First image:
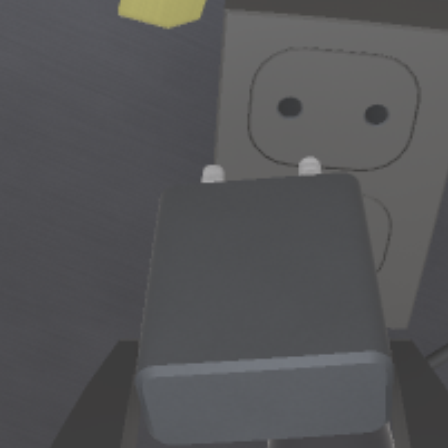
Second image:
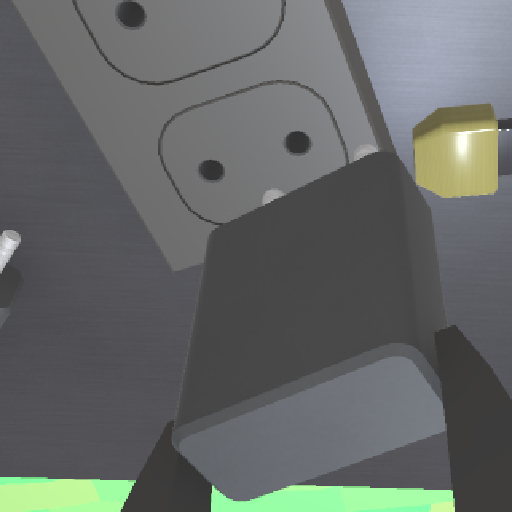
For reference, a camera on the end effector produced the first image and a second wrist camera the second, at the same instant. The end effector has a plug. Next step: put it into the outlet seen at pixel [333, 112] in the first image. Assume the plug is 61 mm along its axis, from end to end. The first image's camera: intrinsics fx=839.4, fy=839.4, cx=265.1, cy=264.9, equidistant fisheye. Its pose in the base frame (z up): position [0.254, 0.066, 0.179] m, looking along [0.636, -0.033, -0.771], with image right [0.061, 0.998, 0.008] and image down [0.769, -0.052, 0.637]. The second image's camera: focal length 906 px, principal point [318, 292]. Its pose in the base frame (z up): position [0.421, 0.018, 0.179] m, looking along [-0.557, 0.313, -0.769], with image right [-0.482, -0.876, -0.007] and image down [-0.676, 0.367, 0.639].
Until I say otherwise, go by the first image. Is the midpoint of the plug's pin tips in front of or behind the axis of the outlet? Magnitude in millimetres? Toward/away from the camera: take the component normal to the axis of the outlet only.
0 mm
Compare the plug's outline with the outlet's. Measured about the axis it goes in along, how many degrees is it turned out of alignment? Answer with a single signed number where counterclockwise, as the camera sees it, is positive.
+10 degrees
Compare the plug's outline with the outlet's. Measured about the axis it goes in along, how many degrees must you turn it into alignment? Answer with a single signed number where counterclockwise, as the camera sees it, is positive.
-10 degrees
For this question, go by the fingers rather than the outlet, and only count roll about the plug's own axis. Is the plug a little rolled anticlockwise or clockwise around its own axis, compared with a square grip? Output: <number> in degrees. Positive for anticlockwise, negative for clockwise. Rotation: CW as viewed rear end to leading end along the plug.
5
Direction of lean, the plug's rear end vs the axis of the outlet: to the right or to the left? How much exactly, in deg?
0 degrees
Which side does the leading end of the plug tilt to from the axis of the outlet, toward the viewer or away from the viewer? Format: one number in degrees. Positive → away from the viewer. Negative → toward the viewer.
0
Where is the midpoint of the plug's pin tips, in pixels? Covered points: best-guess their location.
[261, 168]
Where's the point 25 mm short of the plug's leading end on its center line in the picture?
[263, 247]
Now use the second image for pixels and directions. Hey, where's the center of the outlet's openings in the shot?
[253, 157]
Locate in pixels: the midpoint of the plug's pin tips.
[319, 175]
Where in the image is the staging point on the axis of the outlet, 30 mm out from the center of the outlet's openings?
[243, 246]
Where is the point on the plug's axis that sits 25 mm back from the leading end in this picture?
[317, 261]
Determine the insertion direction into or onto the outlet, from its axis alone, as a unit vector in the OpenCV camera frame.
[0.01, -0.64, 0.77]
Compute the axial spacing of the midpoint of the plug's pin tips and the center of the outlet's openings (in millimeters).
20
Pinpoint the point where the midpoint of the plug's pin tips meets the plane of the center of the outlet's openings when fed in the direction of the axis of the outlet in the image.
[320, 121]
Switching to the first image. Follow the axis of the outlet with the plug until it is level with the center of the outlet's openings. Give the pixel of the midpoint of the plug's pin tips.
[261, 118]
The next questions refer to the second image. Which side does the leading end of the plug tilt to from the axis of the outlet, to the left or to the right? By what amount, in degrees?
0 degrees
